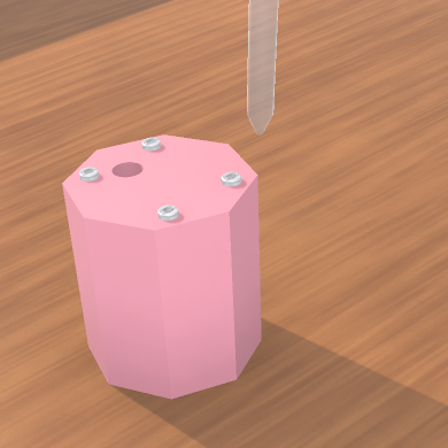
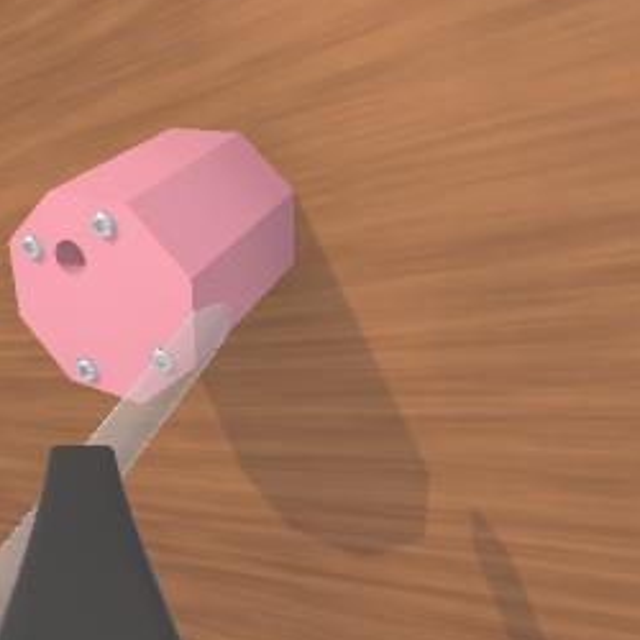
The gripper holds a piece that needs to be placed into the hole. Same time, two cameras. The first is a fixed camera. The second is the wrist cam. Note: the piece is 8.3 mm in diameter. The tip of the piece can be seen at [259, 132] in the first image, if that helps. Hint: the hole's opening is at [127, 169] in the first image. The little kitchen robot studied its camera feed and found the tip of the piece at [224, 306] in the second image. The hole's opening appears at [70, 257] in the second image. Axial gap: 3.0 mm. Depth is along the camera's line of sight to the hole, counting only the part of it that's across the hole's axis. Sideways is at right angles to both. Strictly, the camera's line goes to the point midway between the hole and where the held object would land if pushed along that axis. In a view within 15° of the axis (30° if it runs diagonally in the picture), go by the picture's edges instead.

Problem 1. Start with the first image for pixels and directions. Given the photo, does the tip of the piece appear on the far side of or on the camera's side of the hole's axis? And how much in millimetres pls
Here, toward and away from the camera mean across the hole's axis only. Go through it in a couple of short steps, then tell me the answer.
The first image: tip at [259, 132], hole at [127, 169]
The second image: tip at [224, 306], hole at [70, 257]
Let g be the gap along the axis, d the offset away from the first image's camera, and s the offset to the right in the first image
s ≈ 41.9 mm
In the first image it looks 7.1 mm out along the axis: 0.89 g + 0.46 d - 0.03 s = 7.1
In the second image it looks -22.2 mm out along the axis: 0.71 g - 0.57 d - 0.41 s = -22.2
Solving: g = 2.9 mm, d = 12.5 mm
Final answer: far side, 12.5 mm
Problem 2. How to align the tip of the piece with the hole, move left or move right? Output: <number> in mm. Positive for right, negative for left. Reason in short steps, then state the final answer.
Tip at [259, 132], hole at [127, 169]
Gap along the axis ≈ 3.0 mm
Pushed straight in, it lands at [259, 141]
Its miss has a component of 133.5 px right
Scale that way ≈ 3.19 px/mm
Offset = 133.5 / 3.19 = 41.8 mm
Final answer: -41.8
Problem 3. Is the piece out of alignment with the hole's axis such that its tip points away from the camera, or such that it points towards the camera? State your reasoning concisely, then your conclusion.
If it were straight, the piece would be seen about 64° from end-on
It's seen about 54° from end-on
Its back end leans 64 - 54 = 10° towards the camera, so its tip points away from the camera
Final answer: away
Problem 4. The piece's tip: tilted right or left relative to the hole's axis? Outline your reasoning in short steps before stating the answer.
Tip at [259, 132]
30 mm back along its center line: [262, 47]
If it were straight, that would be at [257, 38]
The difference has a component of 3.3 px right
At about 3.39 px/mm, that's 3.3 / 3.39 = 1.0 mm
Its back end leans asin(1.0 / 30) = 2° that way, so its tip points left
Final answer: left
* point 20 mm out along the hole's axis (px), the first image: [120, 108]
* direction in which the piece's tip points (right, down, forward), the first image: [0.01, 0.62, 0.78]
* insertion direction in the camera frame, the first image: [0.06, 0.75, 0.66]
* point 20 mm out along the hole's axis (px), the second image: [18, 290]
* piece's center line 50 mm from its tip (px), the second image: [90, 477]
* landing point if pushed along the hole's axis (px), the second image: [230, 300]
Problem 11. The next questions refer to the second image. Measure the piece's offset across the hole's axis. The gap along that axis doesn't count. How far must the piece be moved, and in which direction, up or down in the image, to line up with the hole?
30.6 mm up
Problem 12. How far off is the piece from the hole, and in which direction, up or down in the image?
30.6 mm down
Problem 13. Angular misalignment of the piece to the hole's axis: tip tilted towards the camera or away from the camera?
towards
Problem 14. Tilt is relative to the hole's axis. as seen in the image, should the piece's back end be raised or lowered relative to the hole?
it should be raised.
